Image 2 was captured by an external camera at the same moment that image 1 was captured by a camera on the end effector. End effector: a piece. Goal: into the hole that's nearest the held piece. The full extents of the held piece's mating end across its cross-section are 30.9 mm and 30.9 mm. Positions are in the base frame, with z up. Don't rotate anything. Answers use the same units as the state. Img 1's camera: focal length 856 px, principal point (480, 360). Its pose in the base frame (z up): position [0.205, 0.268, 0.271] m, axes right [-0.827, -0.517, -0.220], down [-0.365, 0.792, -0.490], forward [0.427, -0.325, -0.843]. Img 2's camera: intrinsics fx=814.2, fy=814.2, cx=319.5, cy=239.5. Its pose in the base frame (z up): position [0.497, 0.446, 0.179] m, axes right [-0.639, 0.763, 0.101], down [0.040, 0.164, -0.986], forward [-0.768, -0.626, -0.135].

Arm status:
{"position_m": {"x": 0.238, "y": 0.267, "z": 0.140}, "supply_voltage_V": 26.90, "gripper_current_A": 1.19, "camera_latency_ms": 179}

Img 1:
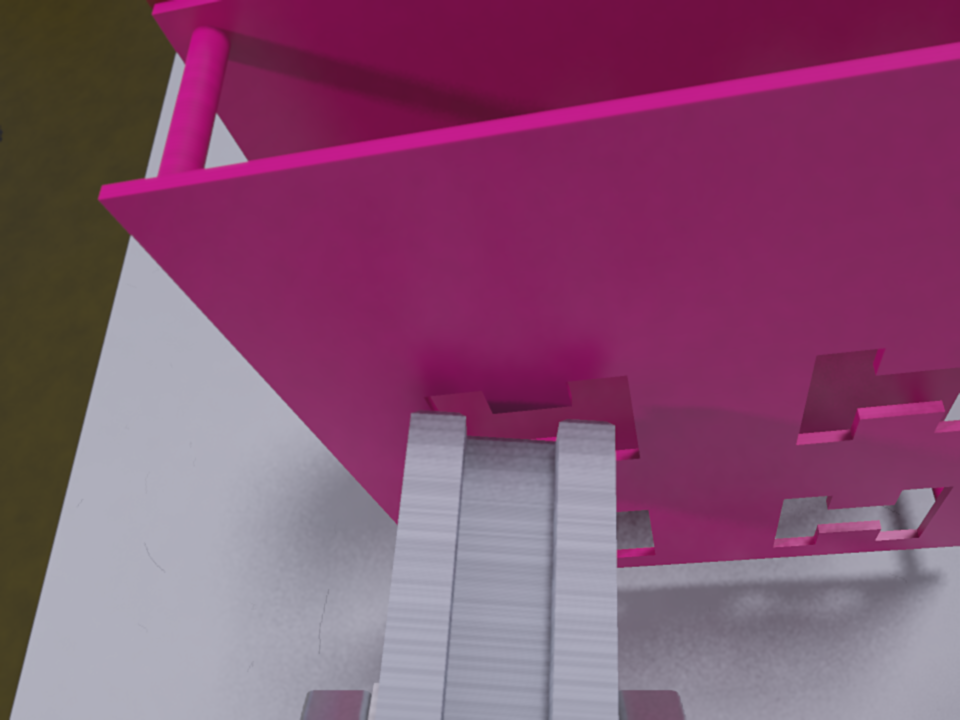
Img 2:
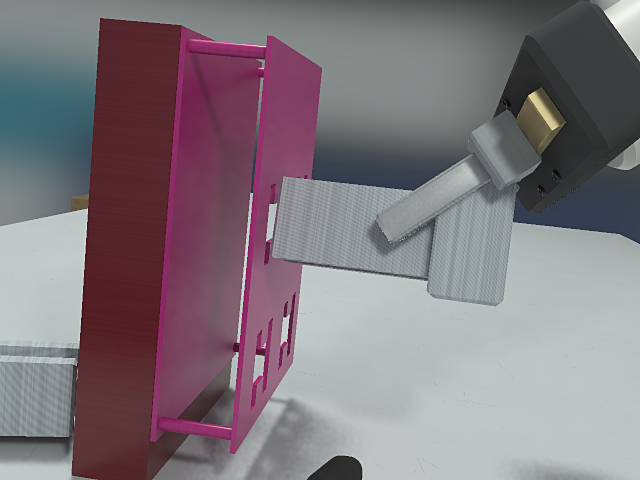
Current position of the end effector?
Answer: {"x": 0.238, "y": 0.267, "z": 0.140}
